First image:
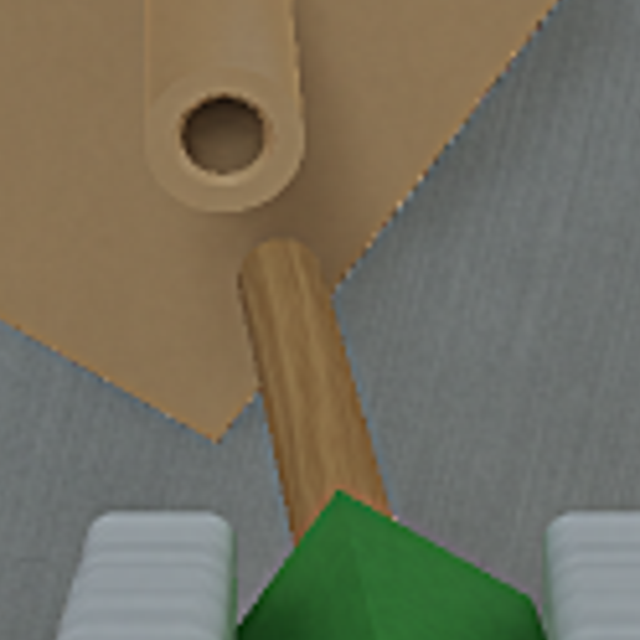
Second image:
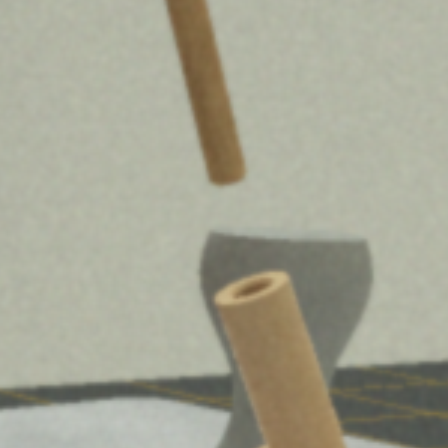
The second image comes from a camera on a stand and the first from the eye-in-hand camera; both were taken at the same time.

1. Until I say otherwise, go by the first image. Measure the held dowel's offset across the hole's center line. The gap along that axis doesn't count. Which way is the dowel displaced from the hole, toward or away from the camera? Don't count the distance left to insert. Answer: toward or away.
away

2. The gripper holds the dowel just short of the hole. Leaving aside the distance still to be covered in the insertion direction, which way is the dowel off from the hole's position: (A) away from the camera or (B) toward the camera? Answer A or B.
A

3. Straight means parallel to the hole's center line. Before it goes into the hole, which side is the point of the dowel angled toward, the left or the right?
It's angled toward the left.

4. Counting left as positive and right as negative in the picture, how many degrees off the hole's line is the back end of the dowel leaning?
-4°

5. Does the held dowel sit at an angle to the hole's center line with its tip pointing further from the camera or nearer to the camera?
Further

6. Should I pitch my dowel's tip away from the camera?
No.
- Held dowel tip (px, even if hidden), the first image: [279, 274]
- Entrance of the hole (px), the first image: [224, 140]
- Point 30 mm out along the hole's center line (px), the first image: [231, 319]
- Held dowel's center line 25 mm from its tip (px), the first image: [316, 424]
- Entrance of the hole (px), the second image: [251, 287]
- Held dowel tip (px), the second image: [229, 181]
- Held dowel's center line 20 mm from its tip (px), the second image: [201, 65]
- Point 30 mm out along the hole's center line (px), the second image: [195, 125]
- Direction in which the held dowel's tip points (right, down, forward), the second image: [0.20, 0.93, 0.31]
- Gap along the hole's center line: 20 mm
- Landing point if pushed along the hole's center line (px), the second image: [266, 289]
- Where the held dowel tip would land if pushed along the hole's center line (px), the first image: [270, 159]

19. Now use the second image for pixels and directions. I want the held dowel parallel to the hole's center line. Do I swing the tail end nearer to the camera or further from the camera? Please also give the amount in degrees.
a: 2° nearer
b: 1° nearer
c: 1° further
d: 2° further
a

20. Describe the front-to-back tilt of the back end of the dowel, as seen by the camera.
Leaning away from the camera
